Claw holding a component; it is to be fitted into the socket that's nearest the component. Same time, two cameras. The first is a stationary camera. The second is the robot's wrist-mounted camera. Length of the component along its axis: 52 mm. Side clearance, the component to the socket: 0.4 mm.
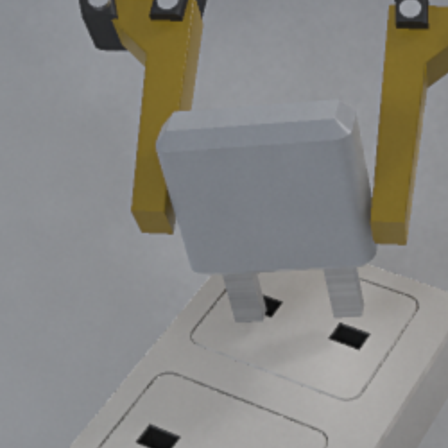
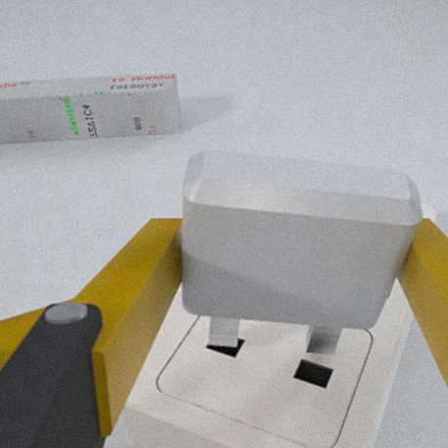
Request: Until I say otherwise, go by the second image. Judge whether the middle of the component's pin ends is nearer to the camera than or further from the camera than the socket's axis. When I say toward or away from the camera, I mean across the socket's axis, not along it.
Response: further
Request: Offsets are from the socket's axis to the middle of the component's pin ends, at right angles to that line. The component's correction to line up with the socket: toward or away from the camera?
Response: Toward
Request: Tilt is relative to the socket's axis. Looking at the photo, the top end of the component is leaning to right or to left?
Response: right
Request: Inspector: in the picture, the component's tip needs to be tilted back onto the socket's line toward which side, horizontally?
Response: Right
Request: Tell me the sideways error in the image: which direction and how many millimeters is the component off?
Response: Right, 0.9 mm
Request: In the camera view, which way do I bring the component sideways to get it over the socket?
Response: To the left
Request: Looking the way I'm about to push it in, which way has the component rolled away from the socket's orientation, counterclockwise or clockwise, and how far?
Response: Counterclockwise, 22°.
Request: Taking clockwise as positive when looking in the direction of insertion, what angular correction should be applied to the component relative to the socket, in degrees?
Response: 22°
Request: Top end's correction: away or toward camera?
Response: away
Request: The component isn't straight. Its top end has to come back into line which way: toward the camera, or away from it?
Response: away
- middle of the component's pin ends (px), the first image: (300, 315)
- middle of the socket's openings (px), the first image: (305, 320)
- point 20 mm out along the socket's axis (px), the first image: (299, 255)
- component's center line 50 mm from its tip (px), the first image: (254, 122)
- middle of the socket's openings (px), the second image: (268, 358)
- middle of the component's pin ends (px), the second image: (271, 343)
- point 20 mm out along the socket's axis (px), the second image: (266, 298)
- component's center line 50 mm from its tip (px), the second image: (305, 182)
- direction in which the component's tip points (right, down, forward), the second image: [-0.14, 0.70, 0.70]
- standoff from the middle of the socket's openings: 3.3 mm
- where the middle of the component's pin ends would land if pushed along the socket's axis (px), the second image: (271, 352)
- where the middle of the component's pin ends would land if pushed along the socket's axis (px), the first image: (301, 325)
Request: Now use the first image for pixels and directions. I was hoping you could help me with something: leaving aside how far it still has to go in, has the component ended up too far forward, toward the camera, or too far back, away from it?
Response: forward
